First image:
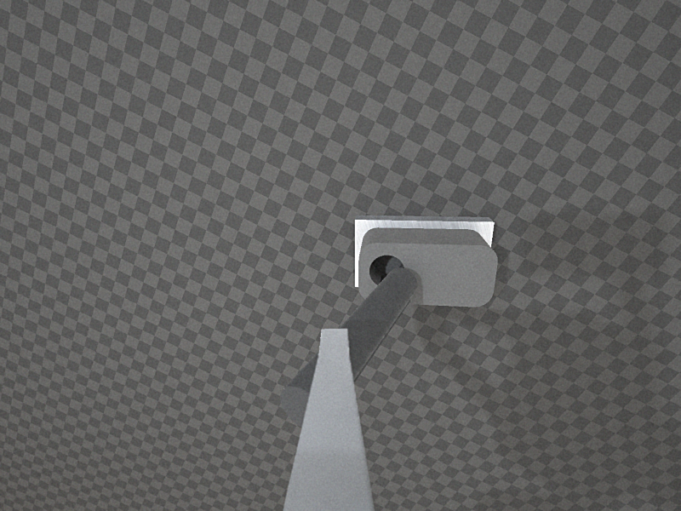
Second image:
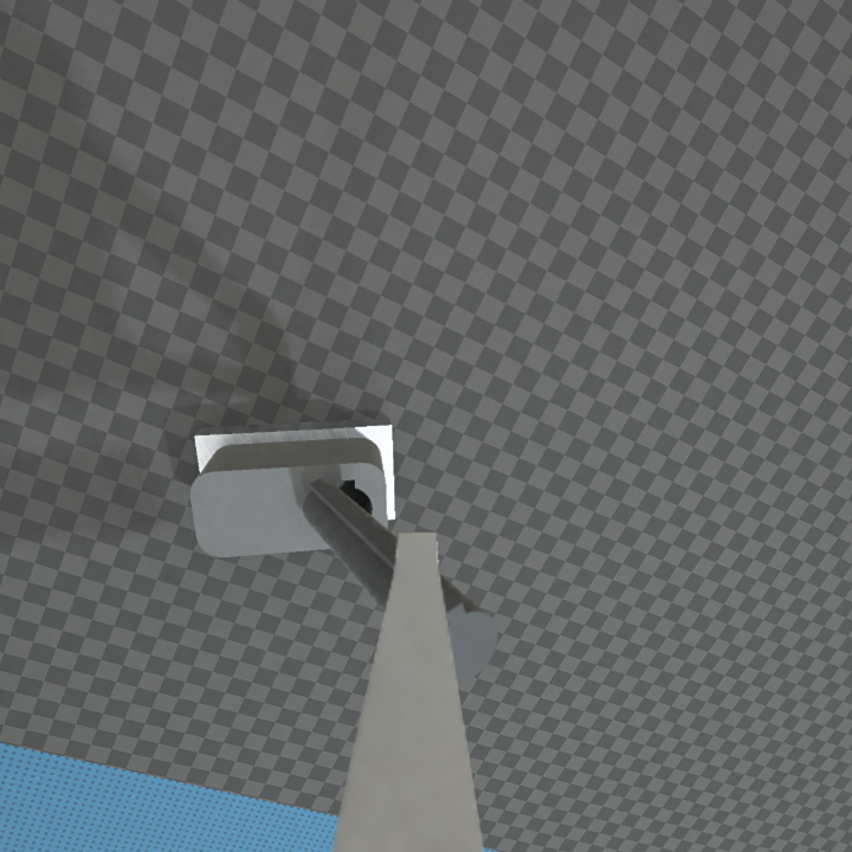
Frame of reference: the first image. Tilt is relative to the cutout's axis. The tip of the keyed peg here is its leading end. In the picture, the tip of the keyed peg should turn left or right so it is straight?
left
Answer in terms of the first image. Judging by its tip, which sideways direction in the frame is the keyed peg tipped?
Right
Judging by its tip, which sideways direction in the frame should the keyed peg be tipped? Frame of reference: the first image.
Left
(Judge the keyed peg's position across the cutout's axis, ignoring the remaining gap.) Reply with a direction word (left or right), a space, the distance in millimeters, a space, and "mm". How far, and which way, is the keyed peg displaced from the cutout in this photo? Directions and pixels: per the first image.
right 8 mm
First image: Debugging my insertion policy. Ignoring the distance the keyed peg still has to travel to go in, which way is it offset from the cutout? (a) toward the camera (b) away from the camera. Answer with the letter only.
b
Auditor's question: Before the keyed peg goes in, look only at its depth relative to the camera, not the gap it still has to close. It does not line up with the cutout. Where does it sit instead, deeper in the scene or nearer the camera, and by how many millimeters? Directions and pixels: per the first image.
Deeper in the scene, 5 mm
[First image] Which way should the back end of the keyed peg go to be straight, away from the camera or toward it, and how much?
Toward the camera, 2.0 degrees.
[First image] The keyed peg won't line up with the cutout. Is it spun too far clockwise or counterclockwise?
It's spun 15.9° too far counterclockwise.
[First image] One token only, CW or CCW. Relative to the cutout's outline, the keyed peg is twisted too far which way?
CCW
